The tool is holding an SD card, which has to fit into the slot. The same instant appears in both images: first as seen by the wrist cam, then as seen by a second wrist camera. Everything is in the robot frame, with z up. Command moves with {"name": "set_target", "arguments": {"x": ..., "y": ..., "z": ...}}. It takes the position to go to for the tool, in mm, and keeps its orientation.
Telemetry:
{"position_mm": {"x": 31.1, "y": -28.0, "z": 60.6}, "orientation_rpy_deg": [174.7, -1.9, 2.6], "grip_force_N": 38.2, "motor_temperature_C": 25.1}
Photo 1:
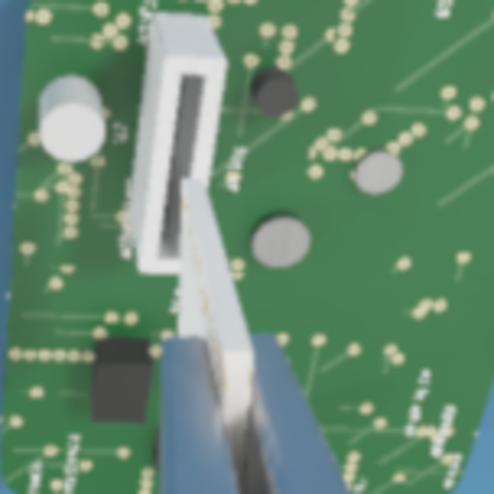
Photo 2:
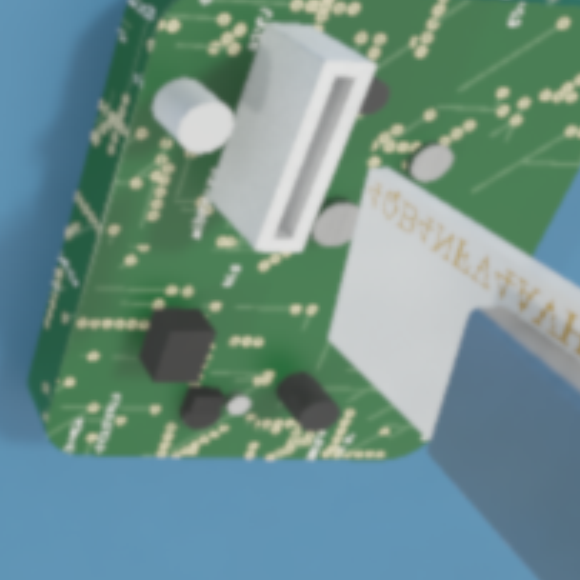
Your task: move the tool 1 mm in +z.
{"name": "set_target", "arguments": {"x": 31.1, "y": -28.0, "z": 61.6}}

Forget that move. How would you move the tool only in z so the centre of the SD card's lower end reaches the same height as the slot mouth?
{"name": "set_target", "arguments": {"x": 31.1, "y": -28.0, "z": 48.1}}
